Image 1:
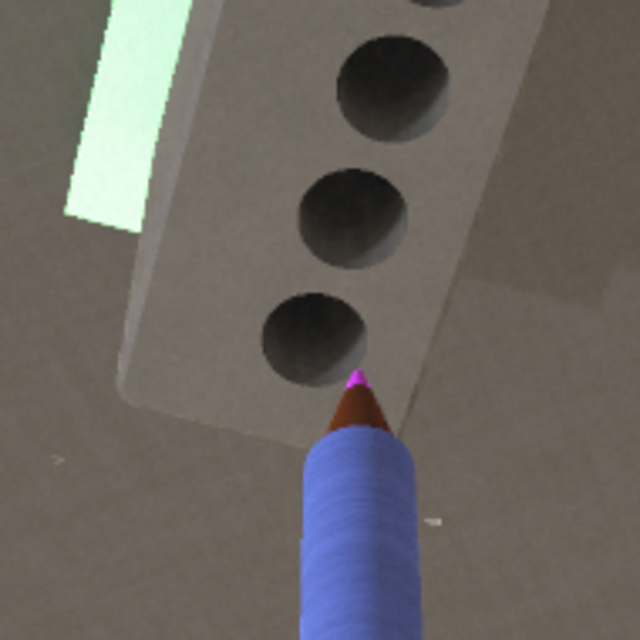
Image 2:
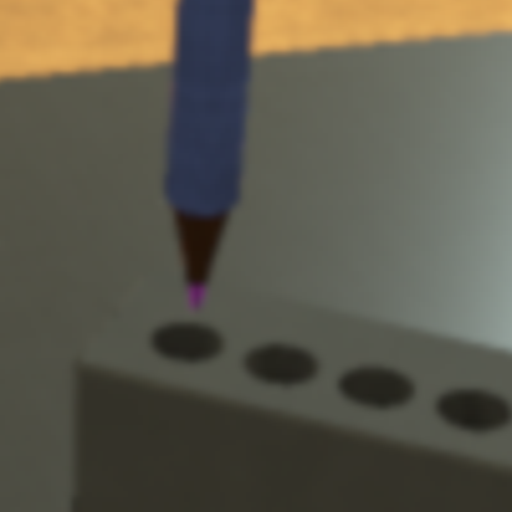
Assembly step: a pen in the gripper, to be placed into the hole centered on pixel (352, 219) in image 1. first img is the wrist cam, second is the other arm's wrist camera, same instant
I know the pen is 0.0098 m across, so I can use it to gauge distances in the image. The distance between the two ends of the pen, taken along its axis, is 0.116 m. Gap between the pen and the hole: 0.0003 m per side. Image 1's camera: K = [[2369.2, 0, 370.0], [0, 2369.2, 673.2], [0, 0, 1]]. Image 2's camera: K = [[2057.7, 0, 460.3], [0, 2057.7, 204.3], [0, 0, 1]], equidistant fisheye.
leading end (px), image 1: (358,374)
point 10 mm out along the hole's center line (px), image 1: (352,271)
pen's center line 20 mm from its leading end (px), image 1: (359,493)
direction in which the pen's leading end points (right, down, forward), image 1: [-0.01, -0.61, 0.79]
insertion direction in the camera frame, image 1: [0.00, -0.61, 0.79]
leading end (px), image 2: (195,309)
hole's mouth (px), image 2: (281,364)
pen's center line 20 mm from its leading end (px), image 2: (203,173)
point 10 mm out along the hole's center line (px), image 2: (286,299)
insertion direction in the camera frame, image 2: [-0.11, 0.88, 0.46]
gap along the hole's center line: 7.8 mm
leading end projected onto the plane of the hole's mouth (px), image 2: (192,359)
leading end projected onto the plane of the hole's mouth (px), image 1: (358,332)
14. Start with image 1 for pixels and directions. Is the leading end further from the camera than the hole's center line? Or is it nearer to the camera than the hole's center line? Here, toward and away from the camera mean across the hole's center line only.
further
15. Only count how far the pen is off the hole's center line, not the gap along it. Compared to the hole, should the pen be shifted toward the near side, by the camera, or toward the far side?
Toward the near side, 11.8 mm.
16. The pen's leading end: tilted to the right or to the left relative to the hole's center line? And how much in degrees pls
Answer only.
left, 1°
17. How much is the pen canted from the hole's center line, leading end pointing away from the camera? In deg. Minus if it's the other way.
0
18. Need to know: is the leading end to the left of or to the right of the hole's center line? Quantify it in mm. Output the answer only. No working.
right, 0.7 mm
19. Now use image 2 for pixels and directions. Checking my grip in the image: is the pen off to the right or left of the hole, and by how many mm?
Left, 11.9 mm
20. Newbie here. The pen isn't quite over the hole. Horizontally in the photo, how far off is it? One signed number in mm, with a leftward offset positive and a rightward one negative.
+11.9 mm
